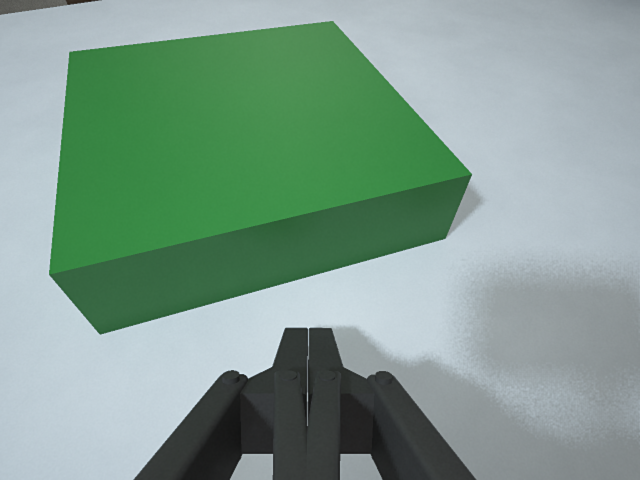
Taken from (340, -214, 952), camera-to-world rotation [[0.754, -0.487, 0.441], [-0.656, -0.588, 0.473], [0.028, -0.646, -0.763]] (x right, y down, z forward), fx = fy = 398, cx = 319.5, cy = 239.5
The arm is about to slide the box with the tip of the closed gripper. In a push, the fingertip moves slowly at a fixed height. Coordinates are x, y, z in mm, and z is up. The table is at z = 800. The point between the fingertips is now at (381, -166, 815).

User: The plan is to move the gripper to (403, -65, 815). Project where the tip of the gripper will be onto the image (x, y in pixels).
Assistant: (213, 180)

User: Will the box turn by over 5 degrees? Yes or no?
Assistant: Yes
